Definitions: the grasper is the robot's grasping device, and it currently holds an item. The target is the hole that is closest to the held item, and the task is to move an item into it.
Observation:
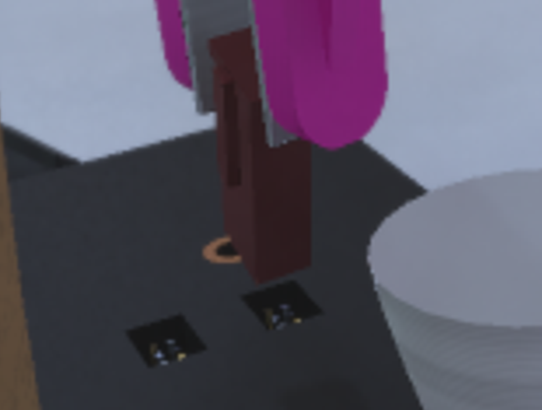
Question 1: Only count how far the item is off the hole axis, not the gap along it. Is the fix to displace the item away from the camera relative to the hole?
Yes
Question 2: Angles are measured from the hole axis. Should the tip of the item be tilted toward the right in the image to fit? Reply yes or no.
yes
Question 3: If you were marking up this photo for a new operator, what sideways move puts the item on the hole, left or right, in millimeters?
Right, 0.7 mm
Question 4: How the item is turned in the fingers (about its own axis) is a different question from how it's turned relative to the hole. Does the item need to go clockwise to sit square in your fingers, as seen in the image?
No
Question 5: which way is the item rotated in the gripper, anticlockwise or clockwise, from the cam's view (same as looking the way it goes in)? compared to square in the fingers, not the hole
clockwise
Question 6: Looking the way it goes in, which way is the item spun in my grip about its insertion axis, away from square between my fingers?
Clockwise
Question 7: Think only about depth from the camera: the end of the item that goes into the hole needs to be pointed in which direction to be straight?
Toward the camera
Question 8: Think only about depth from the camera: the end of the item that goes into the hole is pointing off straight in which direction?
Away from the camera
